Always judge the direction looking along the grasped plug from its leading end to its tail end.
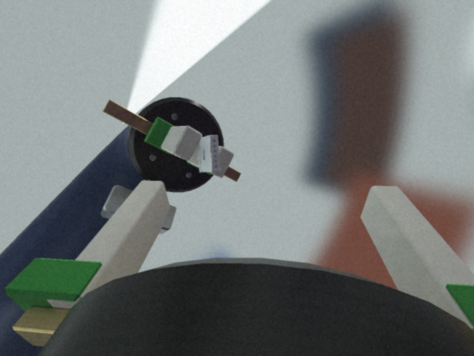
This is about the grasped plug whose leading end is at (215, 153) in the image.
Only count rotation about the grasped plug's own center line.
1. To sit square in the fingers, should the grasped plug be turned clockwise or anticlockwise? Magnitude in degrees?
30° clockwise
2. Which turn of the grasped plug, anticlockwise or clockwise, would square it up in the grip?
clockwise
